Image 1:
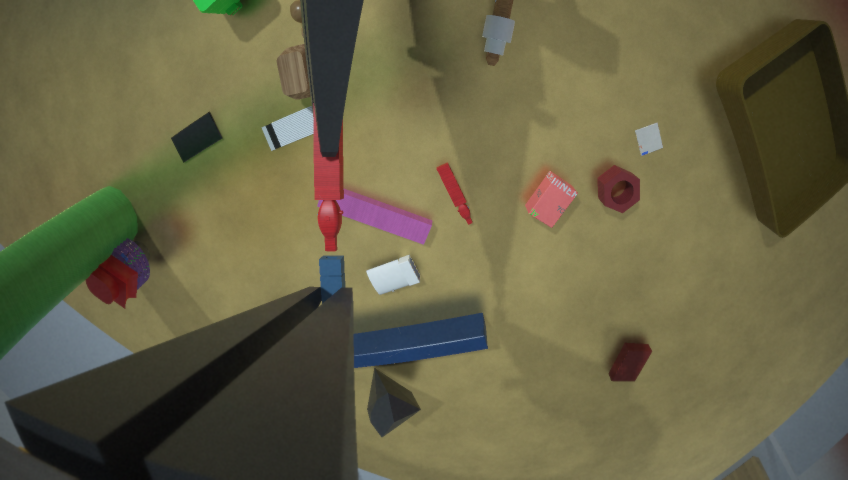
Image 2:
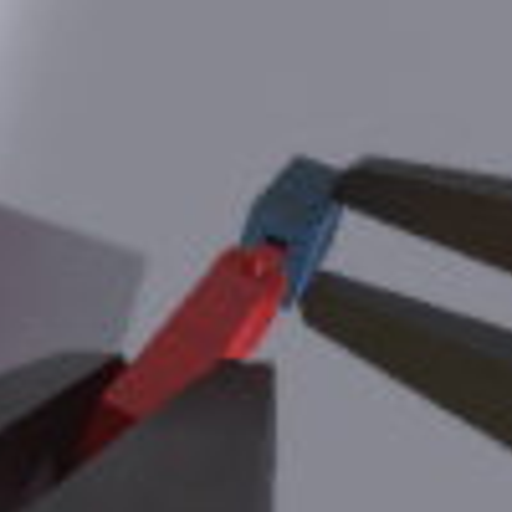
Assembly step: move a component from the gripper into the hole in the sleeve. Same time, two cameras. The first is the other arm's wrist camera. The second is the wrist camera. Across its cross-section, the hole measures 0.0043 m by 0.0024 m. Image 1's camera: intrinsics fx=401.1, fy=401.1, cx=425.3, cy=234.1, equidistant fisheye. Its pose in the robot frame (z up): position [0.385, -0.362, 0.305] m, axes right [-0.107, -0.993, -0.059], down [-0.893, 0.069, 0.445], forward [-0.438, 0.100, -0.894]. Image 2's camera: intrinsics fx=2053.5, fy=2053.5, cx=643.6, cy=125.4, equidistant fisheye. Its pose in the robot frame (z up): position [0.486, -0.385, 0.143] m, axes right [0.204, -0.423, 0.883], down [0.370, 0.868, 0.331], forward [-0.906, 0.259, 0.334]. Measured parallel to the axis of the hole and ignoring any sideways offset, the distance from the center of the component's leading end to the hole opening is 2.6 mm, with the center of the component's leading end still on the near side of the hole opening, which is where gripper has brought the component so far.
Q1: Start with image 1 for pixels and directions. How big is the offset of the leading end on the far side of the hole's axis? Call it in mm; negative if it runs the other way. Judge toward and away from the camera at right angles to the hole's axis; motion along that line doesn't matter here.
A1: 0.0
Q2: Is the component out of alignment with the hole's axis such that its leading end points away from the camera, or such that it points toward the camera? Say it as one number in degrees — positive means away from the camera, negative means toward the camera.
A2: 0
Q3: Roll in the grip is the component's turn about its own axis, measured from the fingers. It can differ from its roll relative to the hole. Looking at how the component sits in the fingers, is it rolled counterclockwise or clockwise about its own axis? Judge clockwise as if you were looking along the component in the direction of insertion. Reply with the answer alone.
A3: Clockwise
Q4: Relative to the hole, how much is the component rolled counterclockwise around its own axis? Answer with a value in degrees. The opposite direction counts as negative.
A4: -6
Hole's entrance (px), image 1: (331, 257)
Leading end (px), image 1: (331, 250)
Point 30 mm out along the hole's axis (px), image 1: (328, 177)
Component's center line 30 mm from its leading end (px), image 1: (328, 170)
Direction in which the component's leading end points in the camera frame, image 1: [0.00, 0.98, 0.18]
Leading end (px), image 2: (264, 265)
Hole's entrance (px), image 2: (269, 258)
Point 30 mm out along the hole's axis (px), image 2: (196, 355)
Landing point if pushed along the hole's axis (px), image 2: (270, 258)
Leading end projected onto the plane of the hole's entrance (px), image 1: (331, 257)
